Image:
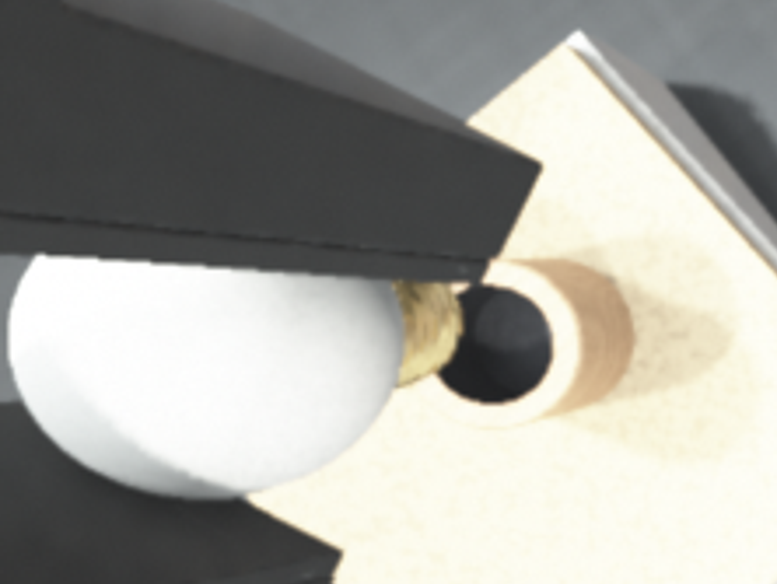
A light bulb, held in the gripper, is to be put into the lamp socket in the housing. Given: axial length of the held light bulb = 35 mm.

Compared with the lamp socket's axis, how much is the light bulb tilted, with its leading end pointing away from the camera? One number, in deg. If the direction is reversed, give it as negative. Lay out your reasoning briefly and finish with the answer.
If it were straight, the light bulb would be seen about 25° from end-on
It's seen about 22° from end-on
Its rear end leans 25 - 22 = 3° towards the camera, so its leading end points away from the camera
Answer: 3

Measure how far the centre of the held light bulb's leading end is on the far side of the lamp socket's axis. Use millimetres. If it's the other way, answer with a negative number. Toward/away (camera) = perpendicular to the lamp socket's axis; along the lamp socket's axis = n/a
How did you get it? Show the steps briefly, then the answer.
Leading end at (385, 318), lamp socket at (490, 345)
Gap along the axis ≈ 41.3 mm
Pushed straight in, it lands at (574, 301)
Its miss has a component of 90.2 px towards the camera
Scale that way ≈ 9.73 px/mm
Offset = 90.2 / 9.73 = 9.3 mm
Answer: -9.3

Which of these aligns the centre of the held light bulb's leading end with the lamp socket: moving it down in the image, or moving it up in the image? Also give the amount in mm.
Down, 3.6 mm

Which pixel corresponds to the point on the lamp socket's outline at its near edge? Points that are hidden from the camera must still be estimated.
(554, 337)

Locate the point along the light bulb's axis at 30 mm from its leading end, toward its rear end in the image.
(176, 345)

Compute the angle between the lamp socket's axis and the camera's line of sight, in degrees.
22°
